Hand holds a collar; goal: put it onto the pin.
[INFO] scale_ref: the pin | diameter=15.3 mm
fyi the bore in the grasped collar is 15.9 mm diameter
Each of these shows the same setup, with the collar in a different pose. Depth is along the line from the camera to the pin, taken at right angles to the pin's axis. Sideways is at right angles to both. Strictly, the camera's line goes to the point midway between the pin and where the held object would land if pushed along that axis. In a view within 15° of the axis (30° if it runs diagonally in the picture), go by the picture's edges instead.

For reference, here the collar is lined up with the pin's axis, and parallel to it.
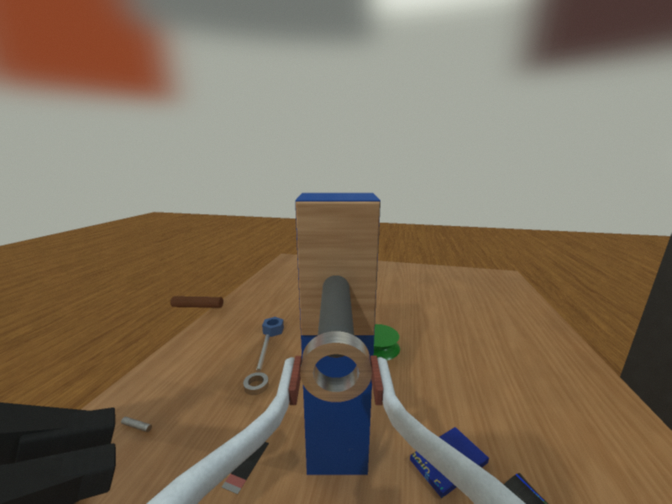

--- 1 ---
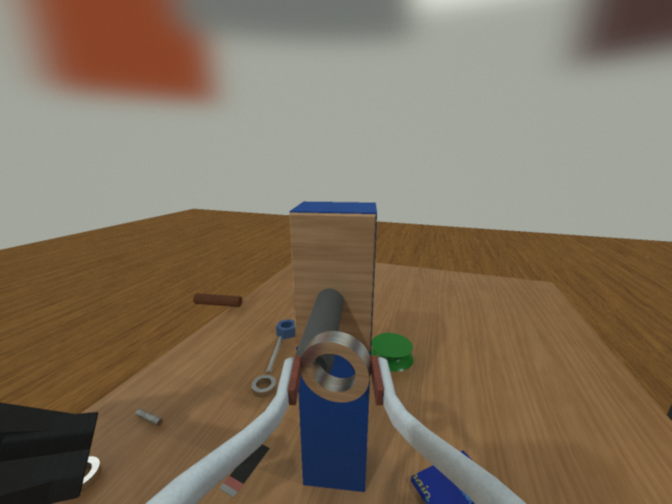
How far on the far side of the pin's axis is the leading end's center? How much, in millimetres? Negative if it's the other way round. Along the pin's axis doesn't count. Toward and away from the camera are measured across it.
-7

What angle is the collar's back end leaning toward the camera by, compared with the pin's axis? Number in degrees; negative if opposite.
-2

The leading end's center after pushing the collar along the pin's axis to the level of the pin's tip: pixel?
(338, 356)

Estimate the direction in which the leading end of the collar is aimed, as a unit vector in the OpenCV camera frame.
[0.25, -0.30, 0.92]

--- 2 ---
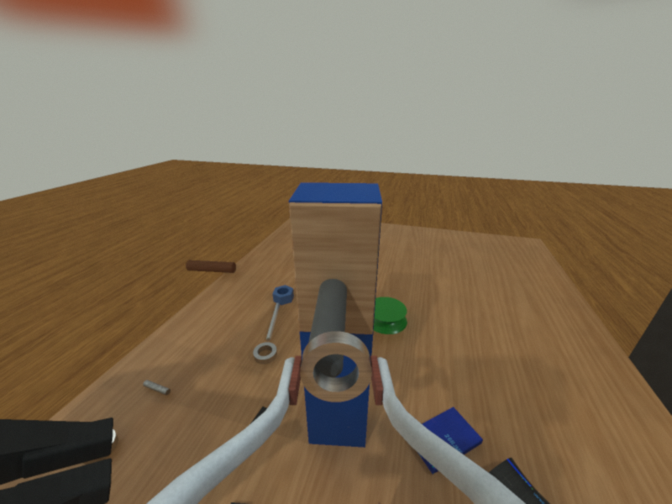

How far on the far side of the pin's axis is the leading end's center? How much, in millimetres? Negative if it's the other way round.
-9

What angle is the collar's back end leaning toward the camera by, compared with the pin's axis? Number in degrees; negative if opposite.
10

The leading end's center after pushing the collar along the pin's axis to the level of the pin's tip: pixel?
(336, 355)

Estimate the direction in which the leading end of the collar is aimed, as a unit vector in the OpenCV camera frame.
[0.00, -0.31, 0.95]

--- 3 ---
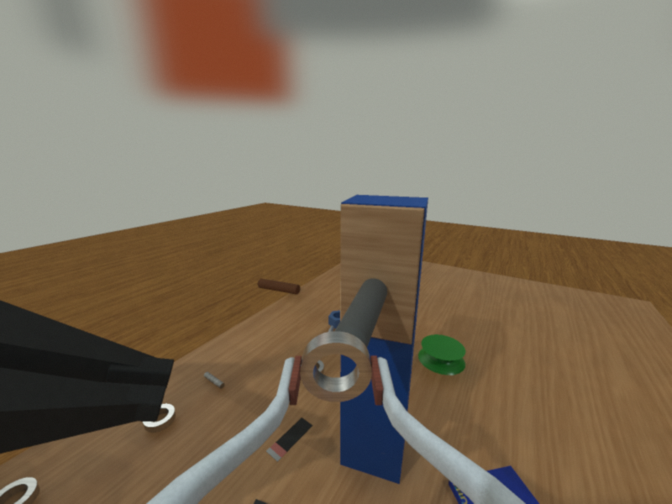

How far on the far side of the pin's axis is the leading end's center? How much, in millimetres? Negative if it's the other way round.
-3

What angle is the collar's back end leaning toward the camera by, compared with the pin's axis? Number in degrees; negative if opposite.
7

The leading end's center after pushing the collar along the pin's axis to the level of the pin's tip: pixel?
(346, 338)

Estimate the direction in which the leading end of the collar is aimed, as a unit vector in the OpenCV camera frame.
[0.00, -0.31, 0.95]

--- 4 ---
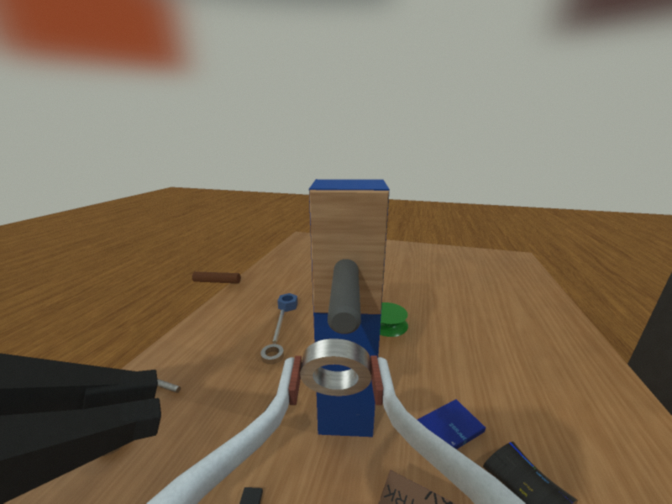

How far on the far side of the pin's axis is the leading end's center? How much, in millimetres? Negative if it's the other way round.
-2

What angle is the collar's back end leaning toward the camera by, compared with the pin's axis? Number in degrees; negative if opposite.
-14

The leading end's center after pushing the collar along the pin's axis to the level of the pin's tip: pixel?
(339, 318)

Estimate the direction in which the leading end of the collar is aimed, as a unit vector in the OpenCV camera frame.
[0.05, -0.59, 0.80]

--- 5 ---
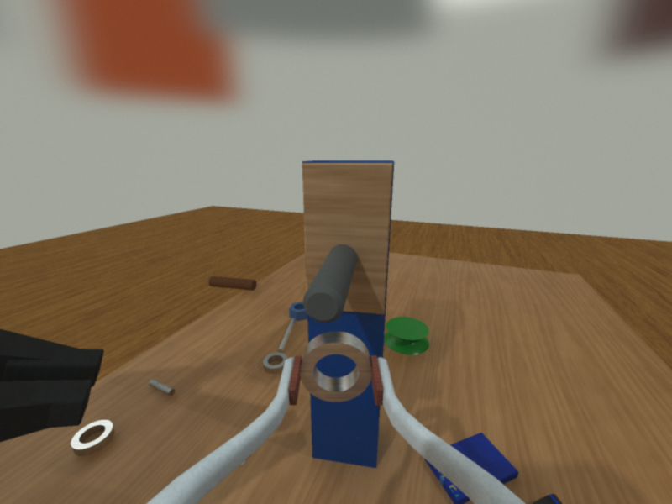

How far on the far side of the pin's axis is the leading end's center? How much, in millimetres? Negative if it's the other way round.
18

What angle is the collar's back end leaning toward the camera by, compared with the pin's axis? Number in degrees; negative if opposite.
3

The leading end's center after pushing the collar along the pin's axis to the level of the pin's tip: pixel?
(337, 354)

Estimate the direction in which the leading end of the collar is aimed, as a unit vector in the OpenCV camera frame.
[0.00, -0.31, 0.95]

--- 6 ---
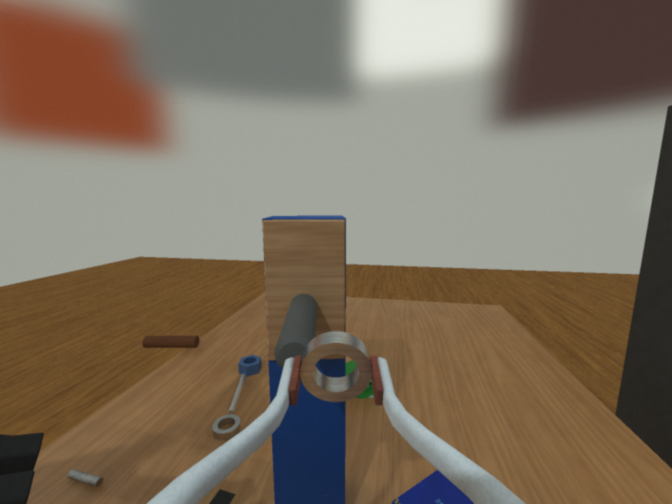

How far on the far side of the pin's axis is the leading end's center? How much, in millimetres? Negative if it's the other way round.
-1

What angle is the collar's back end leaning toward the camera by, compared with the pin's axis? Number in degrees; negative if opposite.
-9

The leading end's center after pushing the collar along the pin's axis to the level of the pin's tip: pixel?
(335, 354)

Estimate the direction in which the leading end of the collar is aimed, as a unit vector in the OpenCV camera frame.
[0.00, -0.31, 0.95]

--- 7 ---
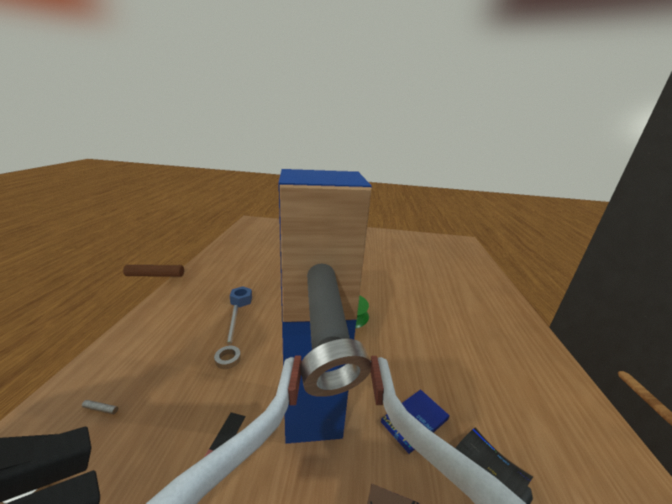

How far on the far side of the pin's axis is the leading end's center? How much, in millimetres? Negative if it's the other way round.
0

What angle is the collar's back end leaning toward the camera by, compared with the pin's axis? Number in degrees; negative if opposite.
-14

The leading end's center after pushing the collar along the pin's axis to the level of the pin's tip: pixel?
(331, 347)

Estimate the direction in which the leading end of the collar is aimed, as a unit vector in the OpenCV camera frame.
[-0.29, -0.61, 0.74]
